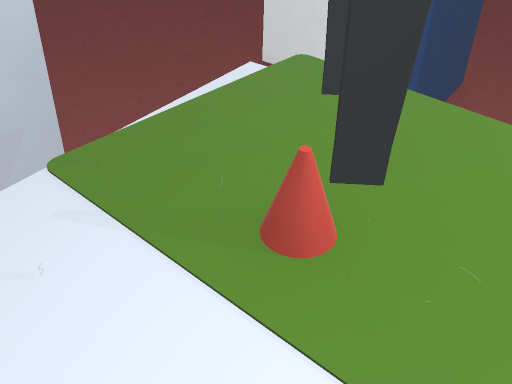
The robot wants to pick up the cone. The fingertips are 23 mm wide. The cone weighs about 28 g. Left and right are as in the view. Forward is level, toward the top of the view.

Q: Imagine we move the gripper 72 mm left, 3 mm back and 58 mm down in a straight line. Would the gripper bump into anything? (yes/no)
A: no
